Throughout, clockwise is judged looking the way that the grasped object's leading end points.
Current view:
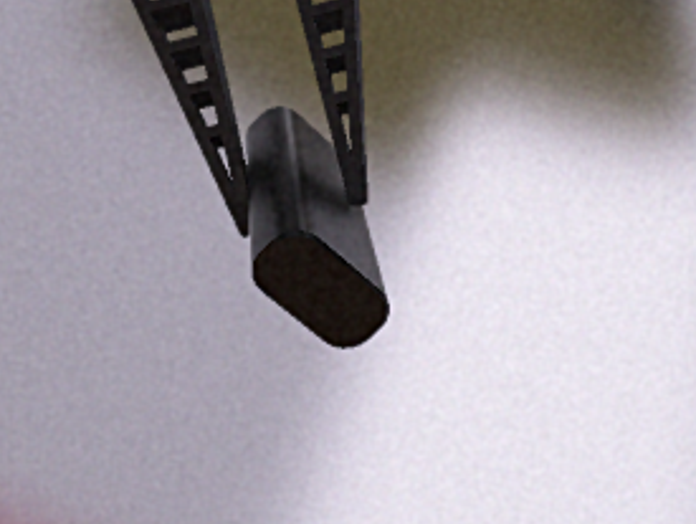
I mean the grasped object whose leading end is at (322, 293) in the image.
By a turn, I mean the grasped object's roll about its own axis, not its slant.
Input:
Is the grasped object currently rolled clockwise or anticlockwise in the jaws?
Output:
Clockwise
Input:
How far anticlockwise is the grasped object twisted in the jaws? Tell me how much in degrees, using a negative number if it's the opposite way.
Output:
-28
